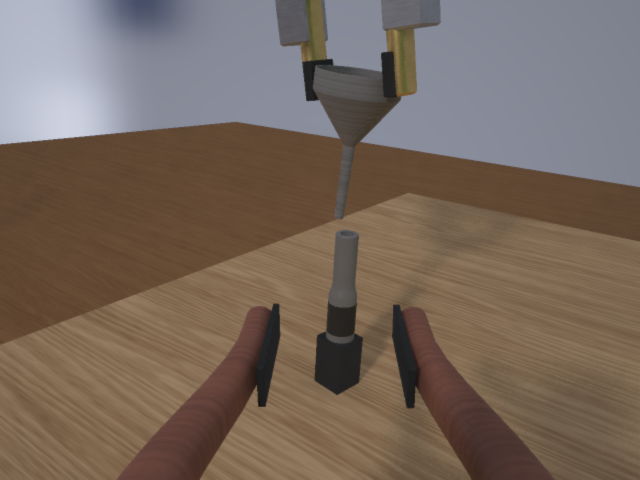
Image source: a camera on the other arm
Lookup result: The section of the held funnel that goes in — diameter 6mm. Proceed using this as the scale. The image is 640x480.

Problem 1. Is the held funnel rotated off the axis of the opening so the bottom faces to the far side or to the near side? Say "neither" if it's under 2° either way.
far side
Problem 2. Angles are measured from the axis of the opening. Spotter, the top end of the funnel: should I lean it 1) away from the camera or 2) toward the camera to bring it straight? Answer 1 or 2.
1
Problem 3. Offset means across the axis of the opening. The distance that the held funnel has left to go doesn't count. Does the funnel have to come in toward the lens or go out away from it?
in
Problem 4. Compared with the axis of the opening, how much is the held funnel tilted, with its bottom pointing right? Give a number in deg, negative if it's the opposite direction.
-4.2
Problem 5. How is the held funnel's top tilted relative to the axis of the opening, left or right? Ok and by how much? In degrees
4.2° right
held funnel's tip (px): (338, 217)
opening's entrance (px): (347, 233)
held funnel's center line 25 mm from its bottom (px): (345, 172)
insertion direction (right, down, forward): [-0.05, 0.95, 0.32]
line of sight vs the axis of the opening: 71.5°
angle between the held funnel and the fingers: 13.9°
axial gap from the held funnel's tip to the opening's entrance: 7.0 mm
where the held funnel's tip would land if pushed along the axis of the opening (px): (338, 230)
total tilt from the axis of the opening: 5.5°
